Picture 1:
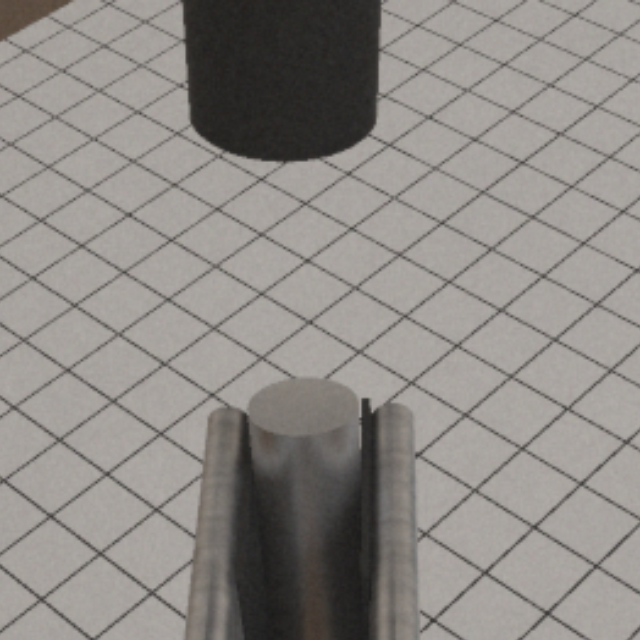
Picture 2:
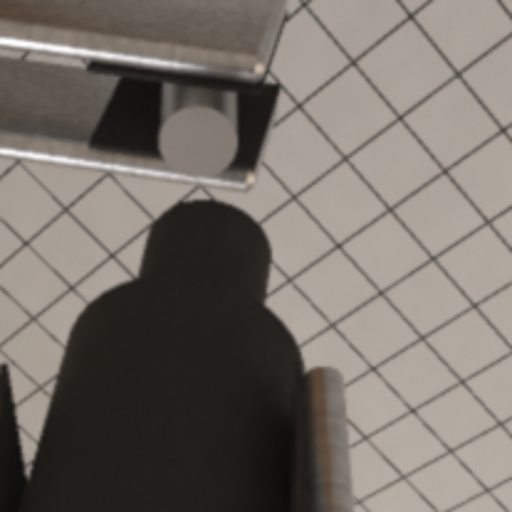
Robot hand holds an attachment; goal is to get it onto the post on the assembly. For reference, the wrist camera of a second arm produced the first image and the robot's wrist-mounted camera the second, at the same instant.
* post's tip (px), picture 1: (303, 405)
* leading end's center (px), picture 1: (283, 117)
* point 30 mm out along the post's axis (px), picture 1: (277, 54)
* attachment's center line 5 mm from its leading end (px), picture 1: (282, 53)
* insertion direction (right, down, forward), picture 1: [0.04, 0.76, 0.65]
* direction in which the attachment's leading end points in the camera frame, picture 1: [-0.02, 0.68, 0.73]
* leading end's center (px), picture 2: (209, 252)
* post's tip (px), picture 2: (198, 143)
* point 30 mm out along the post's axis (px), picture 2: (194, 278)
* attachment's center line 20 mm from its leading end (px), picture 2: (186, 366)
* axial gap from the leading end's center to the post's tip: 25 mm
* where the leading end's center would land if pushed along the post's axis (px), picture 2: (210, 143)
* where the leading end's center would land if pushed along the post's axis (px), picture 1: (303, 396)

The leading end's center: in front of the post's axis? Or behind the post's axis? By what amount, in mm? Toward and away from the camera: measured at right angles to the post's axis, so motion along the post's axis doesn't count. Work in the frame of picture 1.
2 mm behind

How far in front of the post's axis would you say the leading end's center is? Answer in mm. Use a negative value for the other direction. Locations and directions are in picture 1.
-2

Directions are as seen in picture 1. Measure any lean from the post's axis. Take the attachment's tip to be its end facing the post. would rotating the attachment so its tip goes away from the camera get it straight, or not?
no

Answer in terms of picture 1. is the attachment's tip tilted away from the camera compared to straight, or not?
yes

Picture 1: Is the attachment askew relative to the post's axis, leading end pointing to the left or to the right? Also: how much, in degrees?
3° left

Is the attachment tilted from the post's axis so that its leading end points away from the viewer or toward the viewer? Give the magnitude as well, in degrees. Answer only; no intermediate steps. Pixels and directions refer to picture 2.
4° toward

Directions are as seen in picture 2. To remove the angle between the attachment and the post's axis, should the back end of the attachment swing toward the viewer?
yes
